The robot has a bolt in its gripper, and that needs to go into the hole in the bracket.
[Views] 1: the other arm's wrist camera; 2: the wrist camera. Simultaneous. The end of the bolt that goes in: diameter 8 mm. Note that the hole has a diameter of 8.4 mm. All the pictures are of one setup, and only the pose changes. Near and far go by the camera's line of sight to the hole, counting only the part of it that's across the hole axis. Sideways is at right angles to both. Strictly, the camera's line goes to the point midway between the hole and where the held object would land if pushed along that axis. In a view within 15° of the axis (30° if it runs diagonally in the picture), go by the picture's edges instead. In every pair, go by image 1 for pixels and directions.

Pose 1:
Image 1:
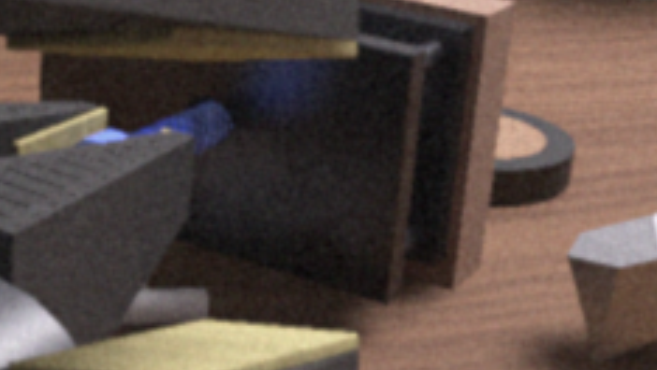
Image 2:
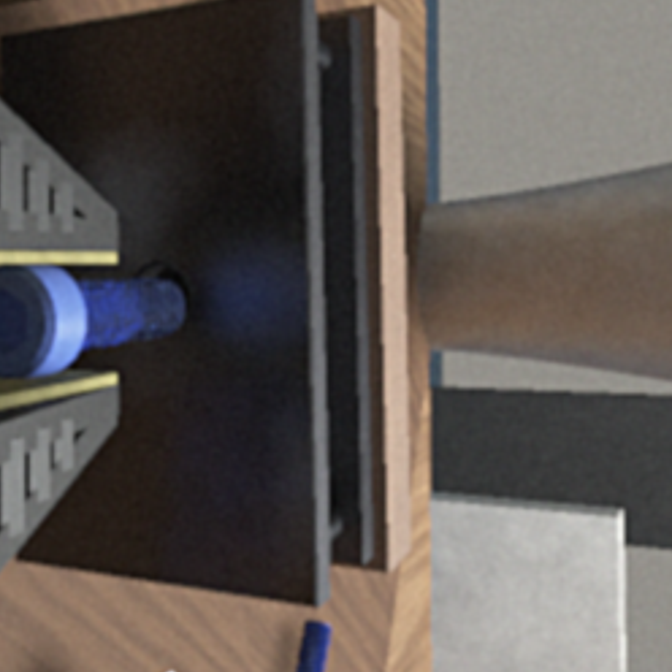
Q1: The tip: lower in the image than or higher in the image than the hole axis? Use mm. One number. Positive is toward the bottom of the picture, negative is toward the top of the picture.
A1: 0.8
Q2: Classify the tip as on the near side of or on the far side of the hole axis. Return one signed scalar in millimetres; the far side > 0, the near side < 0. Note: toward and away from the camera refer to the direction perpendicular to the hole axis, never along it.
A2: -1.3
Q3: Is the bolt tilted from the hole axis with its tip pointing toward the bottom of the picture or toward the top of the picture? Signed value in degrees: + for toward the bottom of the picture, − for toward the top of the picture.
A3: 0
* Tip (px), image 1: (213, 122)
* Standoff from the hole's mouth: 0.2 mm

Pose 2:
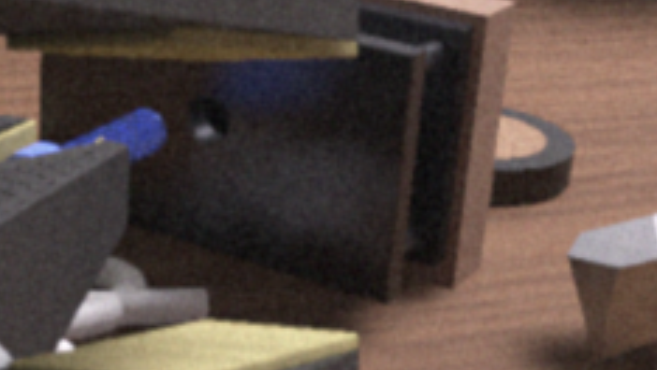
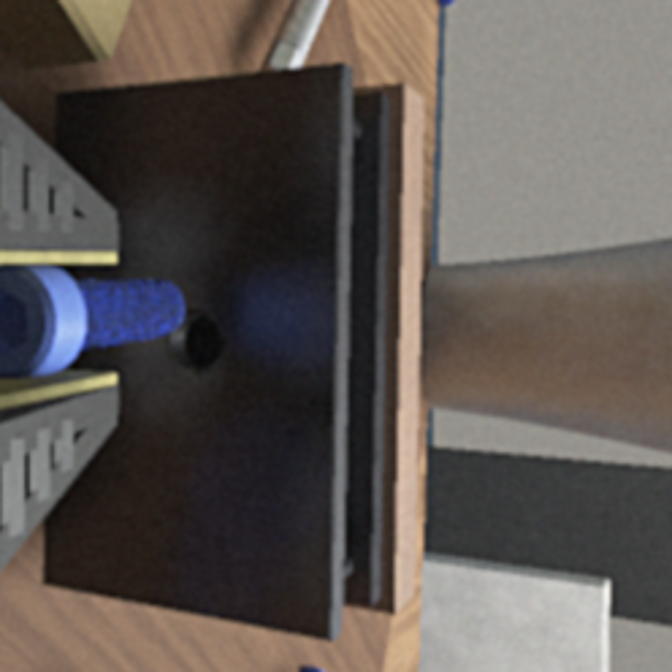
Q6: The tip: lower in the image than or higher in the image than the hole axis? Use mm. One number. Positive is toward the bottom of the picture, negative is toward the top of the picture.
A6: -2.8
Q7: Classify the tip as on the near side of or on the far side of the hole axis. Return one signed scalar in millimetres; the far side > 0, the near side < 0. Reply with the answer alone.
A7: 4.0
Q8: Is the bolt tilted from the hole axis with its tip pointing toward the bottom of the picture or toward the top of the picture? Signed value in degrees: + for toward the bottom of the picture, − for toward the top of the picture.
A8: -2
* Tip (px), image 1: (147, 130)
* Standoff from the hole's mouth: 12.1 mm

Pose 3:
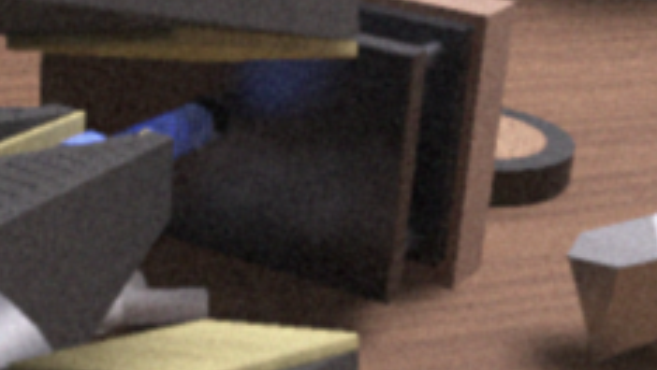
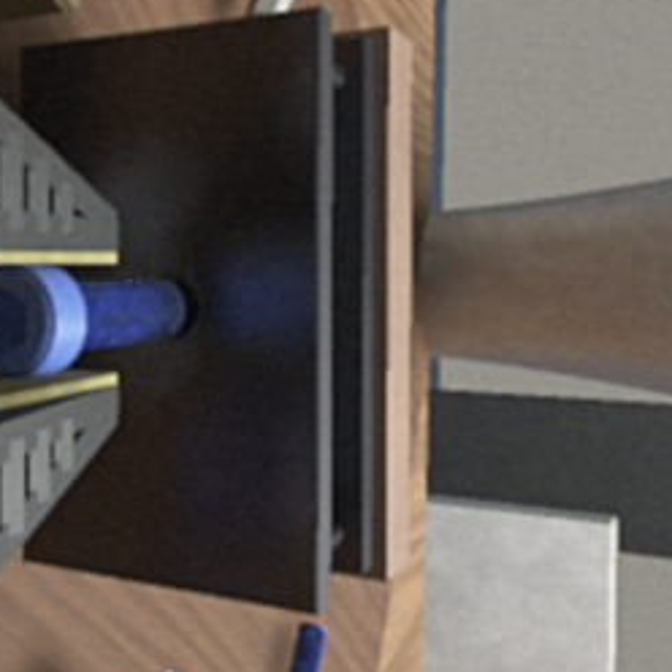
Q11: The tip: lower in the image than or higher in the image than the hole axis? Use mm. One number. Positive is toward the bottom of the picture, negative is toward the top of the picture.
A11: -0.1
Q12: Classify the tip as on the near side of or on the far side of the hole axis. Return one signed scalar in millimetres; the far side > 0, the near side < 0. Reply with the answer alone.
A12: -0.1
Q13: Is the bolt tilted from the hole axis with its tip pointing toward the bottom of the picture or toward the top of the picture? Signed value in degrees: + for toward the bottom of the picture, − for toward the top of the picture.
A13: 0
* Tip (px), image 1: (196, 125)
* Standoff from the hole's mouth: 3.8 mm

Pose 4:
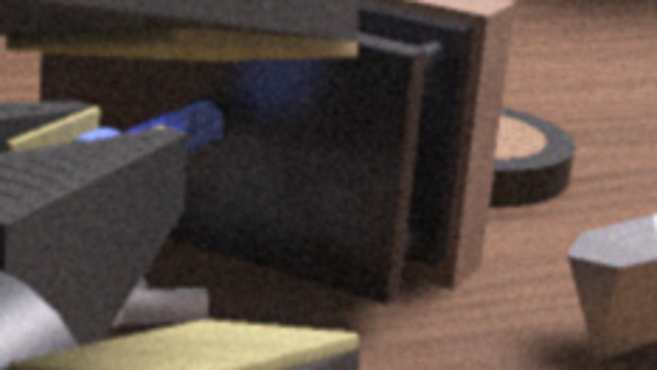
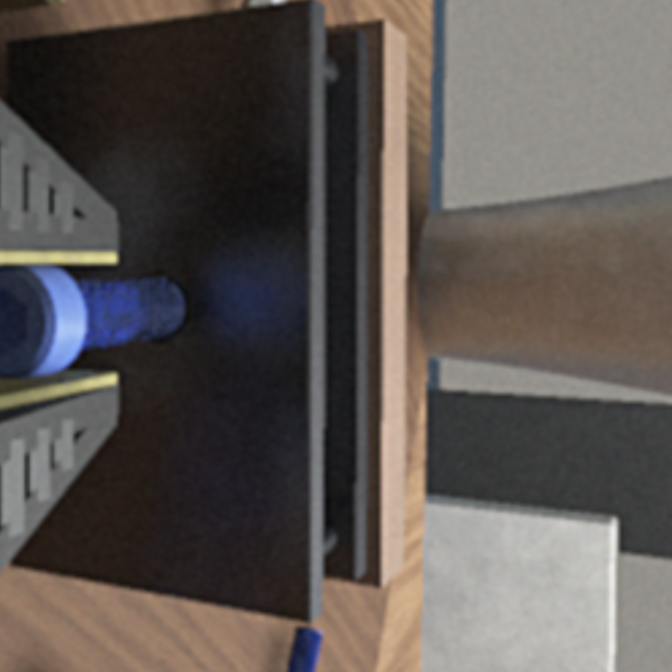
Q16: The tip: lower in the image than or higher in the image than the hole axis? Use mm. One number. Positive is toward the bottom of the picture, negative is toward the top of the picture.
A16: 0.0
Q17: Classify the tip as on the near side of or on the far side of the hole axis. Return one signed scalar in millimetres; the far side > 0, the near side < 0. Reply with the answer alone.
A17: 0.0
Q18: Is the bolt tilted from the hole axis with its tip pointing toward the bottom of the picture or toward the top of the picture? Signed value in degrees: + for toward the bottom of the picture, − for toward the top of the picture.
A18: 0
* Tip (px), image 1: (206, 120)
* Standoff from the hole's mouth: 0.1 mm

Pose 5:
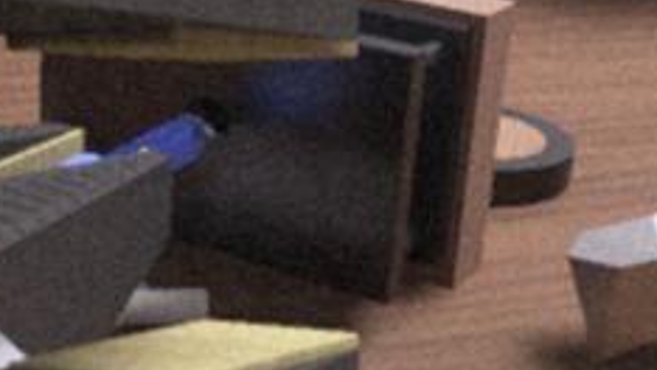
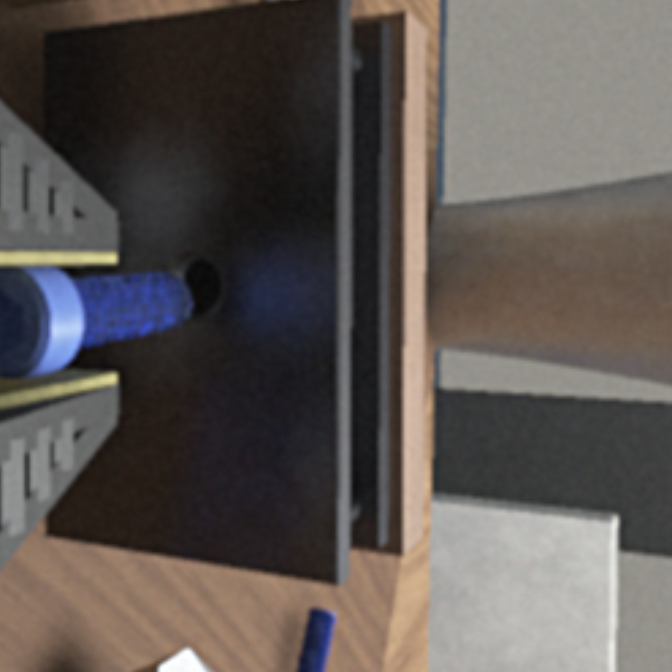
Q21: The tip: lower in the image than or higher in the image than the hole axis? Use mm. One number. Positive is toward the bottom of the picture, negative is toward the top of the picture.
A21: 1.1
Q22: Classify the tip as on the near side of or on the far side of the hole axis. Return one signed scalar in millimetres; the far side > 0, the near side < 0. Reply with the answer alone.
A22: -1.4
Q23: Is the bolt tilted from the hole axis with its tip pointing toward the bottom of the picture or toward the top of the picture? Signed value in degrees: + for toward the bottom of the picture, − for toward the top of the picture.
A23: -3
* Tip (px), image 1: (190, 135)
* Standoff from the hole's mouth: 8.2 mm

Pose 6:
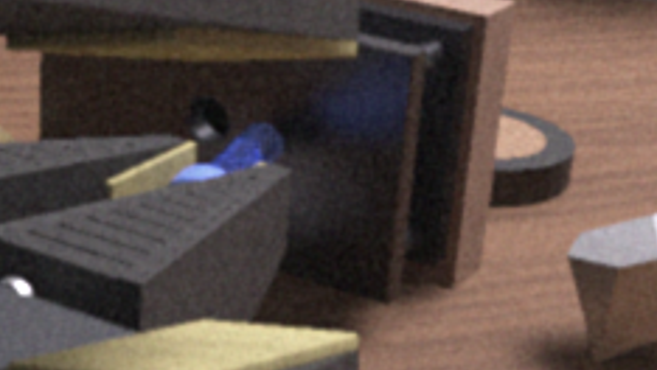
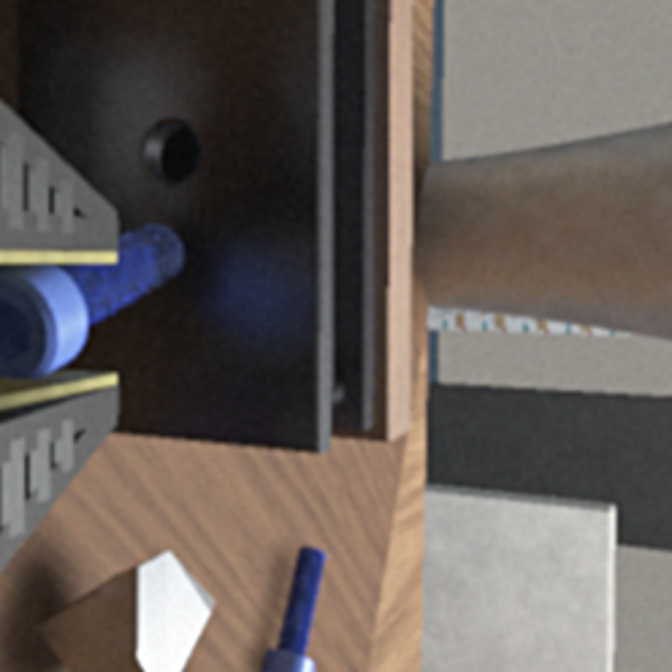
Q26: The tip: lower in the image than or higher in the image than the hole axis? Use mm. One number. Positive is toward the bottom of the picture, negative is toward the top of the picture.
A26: 8.0
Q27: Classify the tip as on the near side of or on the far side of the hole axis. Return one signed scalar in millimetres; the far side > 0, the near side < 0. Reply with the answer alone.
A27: -11.0
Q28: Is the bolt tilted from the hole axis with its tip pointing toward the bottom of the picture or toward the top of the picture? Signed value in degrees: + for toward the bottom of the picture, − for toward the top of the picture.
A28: -8
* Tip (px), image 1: (262, 143)
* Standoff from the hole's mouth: 3.3 mm
